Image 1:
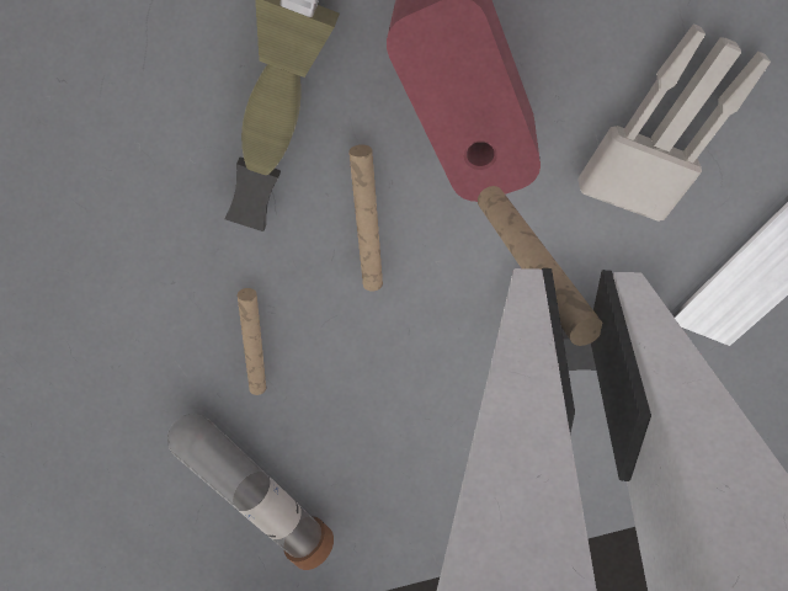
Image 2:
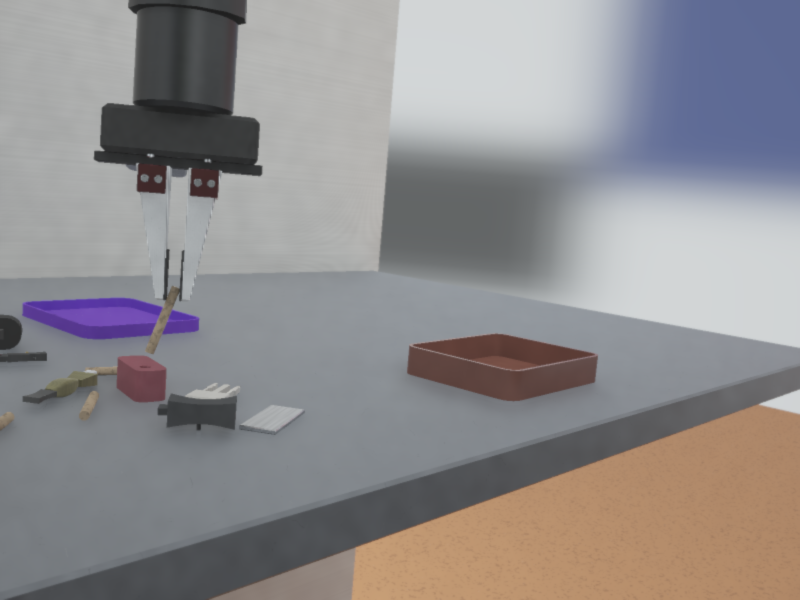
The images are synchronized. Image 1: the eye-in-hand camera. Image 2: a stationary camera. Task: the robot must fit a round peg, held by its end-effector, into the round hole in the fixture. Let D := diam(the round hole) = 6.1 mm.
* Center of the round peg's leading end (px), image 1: x=490, y=198
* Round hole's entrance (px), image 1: x=480, y=155
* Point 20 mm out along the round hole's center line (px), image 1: x=481, y=209
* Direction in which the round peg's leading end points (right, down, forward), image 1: [-0.25, -0.59, 0.77]
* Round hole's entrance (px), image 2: x=145, y=366
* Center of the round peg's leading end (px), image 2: x=149, y=352
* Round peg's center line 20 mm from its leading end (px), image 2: x=161, y=323
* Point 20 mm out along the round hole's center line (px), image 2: x=146, y=335
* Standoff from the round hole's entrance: 10 mm
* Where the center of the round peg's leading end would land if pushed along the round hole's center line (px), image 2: x=148, y=368
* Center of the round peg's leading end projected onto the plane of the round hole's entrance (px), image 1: x=489, y=172

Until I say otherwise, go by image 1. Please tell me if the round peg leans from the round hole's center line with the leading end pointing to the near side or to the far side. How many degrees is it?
3° to the far side

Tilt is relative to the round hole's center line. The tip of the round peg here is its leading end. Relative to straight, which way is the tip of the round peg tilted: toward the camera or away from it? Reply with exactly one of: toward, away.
away

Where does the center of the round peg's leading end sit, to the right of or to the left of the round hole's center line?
Right

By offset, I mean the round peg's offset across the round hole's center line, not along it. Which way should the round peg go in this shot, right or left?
It should go left.

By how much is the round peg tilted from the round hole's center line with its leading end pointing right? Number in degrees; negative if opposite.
-19

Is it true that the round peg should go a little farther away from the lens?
No

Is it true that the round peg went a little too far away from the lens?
Yes

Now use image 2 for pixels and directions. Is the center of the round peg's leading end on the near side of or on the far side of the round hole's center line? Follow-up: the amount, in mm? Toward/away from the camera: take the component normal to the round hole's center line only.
4 mm to the near side

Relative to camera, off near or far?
Near
